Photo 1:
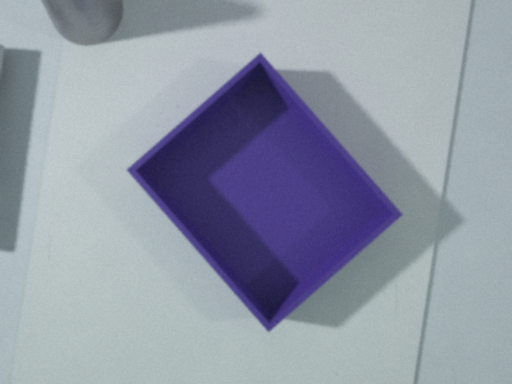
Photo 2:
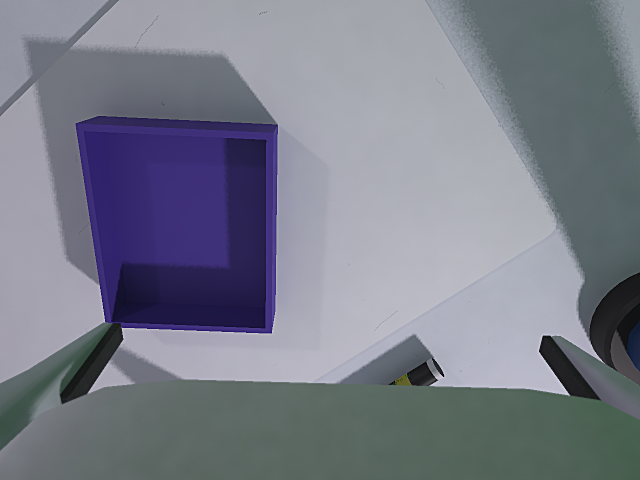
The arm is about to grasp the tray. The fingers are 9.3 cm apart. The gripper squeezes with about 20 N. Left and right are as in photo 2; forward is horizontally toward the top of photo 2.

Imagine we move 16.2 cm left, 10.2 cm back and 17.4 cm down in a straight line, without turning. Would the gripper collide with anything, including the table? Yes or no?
No
